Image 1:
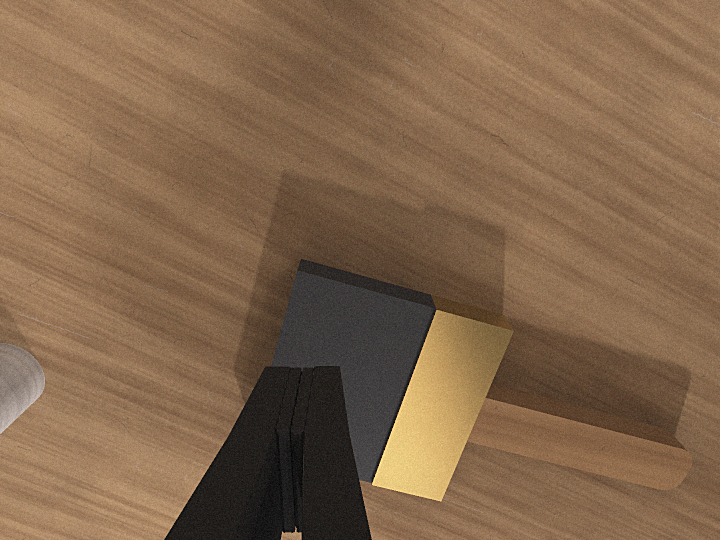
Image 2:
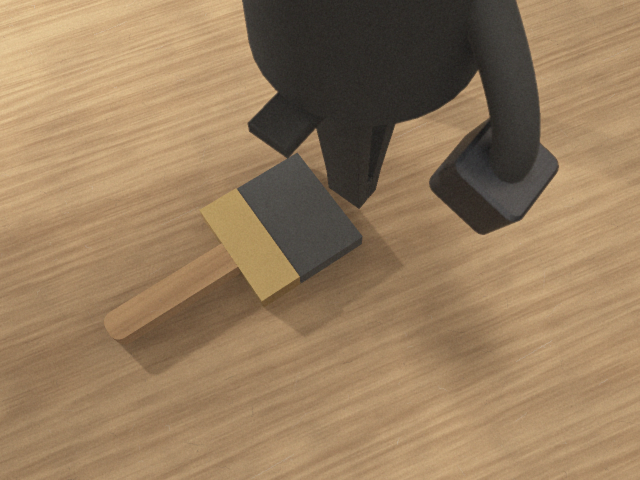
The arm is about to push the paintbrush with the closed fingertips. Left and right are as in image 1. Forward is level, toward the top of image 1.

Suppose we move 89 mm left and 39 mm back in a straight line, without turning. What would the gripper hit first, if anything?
Nothing
